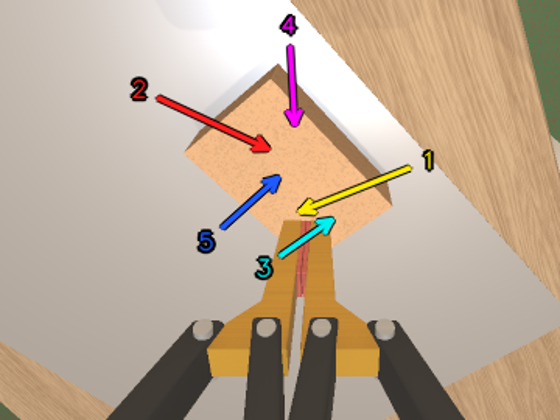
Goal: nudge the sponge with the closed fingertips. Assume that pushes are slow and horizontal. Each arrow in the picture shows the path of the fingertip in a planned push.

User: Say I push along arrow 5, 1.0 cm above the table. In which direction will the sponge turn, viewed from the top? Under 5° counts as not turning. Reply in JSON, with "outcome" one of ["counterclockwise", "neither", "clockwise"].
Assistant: {"outcome": "neither"}
